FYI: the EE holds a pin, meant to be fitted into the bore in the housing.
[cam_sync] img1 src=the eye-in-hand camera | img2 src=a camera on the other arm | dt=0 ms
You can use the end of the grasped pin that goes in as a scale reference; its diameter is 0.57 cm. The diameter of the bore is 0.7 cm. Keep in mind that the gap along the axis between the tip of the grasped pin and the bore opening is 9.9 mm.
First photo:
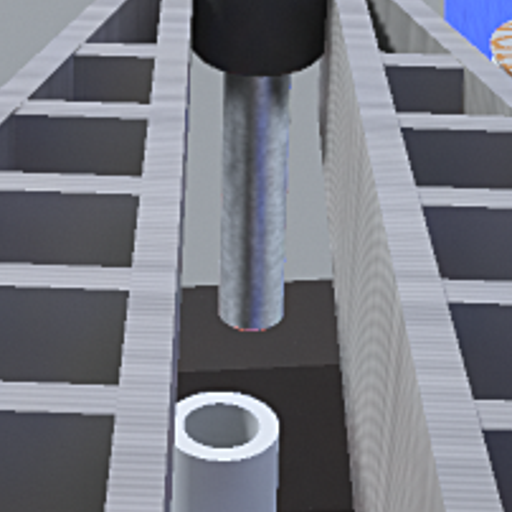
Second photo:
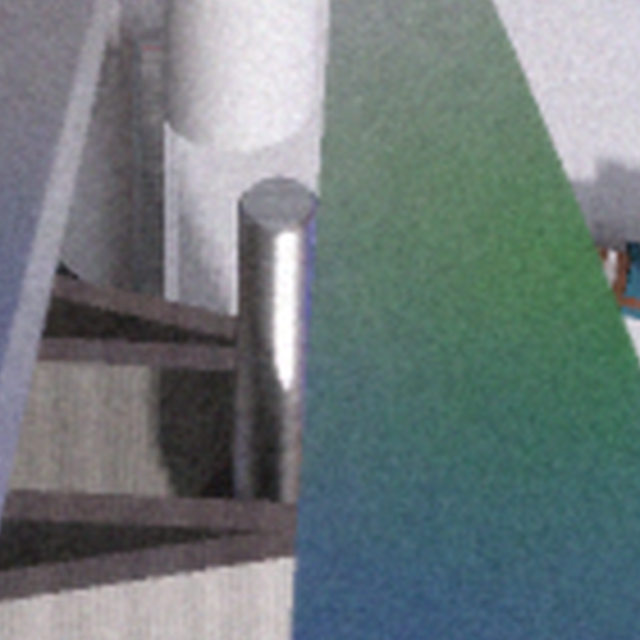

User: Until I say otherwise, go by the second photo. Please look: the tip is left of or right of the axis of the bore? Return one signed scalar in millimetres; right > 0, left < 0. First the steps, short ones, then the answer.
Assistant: Tip at (278, 201), bore at (237, 99)
Gap along the axis ≈ 9.9 mm
Pushed straight in, it lands at (280, 77)
Its miss has a component of 42.8 px right
Scale that way ≈ 14.45 px/mm
Offset = 42.8 / 14.45 = 3.0 mm
So: 3.0
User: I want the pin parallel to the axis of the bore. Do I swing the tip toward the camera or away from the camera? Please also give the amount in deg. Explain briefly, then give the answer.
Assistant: Tip at (278, 201)
20 mm back along its center line: (273, 438)
If it were straight, that would be at (273, 438)
The difference has a component of 0.0 px away from the camera
At about 11.32 px/mm, that's 0.0 / 11.32 = 0.0 mm
Its rear end leans asin(0.0 / 20) = 0° that way
So: 0°
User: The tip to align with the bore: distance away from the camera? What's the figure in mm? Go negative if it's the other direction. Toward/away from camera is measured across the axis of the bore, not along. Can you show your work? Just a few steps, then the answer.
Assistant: The second photo: tip at (278, 201), bore at (237, 99)
The first photo: tip at (250, 315), bore at (221, 425)
Let g be the gap along the axis, d the offset away from the second photo's camera, and s the offset to the right in the second photo
s ≈ 3.0 mm
In the second photo it looks 6.7 mm out along the axis: 0.8 g - 0.59 d + 0.01 s = 6.7
In the first photo it looks 2.4 mm across the axis (right is positive): 1.0 d + 0.06 s = 2.4
Solving: g = 10.0 mm, d = 2.2 mm
So: -2.2
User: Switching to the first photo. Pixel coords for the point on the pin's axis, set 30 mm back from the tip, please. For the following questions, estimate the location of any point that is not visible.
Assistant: (259, 5)
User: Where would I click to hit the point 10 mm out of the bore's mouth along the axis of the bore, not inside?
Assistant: (223, 331)
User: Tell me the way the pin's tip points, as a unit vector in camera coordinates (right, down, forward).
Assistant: [0.00, 0.91, 0.42]
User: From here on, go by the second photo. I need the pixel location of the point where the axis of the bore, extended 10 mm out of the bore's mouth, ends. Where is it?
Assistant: (235, 225)
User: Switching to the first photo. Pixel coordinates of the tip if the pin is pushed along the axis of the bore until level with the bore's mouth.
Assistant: (248, 407)
